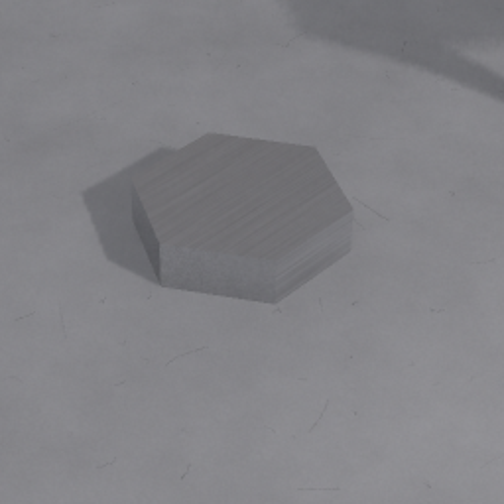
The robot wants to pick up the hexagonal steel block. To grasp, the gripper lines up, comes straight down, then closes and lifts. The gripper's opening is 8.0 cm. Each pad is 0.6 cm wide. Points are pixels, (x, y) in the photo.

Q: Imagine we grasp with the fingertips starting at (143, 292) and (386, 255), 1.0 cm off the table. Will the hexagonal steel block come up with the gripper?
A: No
